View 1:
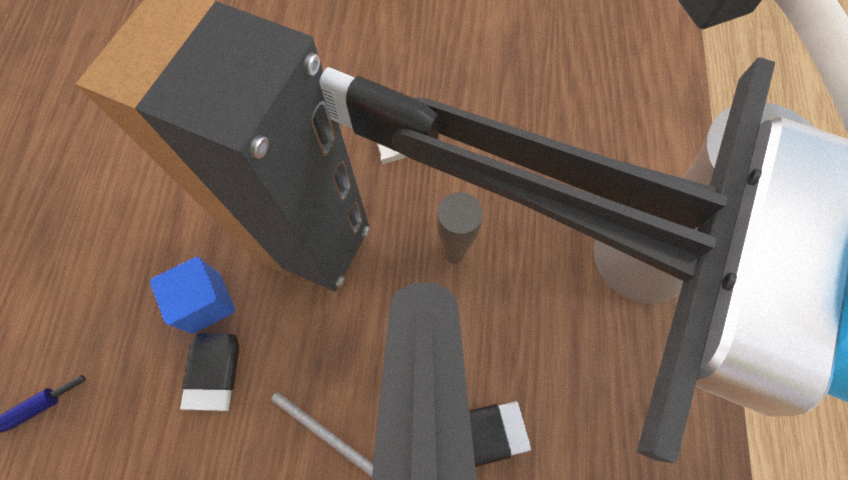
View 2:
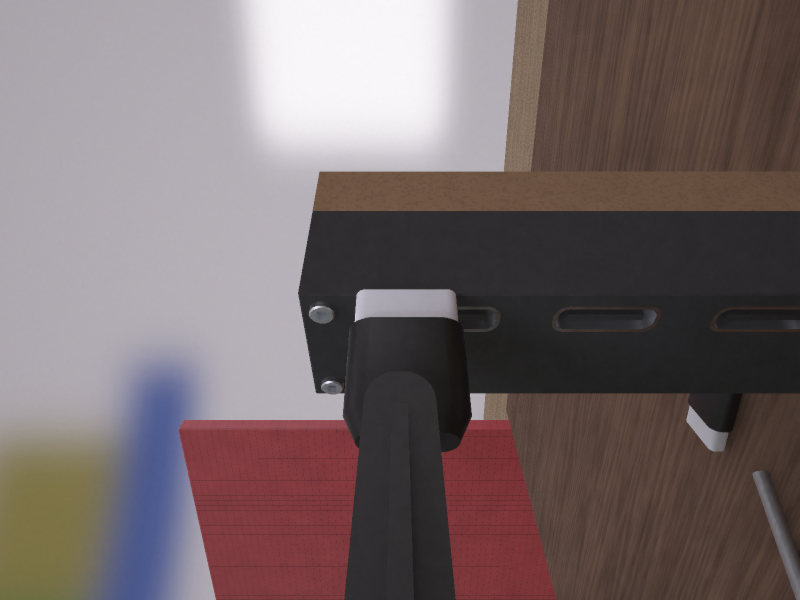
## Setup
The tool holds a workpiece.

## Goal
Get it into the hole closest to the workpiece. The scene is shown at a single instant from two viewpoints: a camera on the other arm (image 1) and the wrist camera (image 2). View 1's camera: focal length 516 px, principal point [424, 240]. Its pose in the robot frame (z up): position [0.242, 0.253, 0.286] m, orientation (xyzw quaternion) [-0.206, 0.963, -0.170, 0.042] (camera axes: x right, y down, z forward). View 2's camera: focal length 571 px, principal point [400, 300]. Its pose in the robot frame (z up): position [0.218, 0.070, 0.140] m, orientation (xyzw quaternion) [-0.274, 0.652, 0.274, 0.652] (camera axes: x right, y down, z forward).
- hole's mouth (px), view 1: [324, 129]
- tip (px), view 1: [330, 94]
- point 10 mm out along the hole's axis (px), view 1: [349, 139]
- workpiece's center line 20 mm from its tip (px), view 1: [381, 116]
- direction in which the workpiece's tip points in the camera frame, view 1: [-0.90, -0.41, 0.16]
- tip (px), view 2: [406, 298]
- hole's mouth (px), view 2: [446, 319]
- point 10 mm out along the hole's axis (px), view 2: [449, 349]
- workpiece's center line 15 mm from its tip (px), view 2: [406, 346]
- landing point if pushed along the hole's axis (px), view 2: [406, 297]
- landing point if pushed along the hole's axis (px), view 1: [329, 94]
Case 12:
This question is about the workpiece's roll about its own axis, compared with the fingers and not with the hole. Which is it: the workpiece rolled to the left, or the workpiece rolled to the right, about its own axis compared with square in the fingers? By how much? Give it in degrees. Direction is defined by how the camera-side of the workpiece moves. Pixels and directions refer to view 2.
0°
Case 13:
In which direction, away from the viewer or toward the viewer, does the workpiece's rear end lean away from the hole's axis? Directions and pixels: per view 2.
away
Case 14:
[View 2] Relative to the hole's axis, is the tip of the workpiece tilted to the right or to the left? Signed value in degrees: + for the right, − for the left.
0
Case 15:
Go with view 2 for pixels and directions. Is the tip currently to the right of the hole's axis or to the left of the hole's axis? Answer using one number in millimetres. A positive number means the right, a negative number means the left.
-9.9
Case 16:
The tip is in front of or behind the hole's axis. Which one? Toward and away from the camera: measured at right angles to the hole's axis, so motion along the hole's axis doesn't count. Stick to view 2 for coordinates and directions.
in front
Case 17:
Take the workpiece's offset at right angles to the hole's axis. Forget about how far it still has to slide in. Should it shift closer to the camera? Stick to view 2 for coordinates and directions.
No
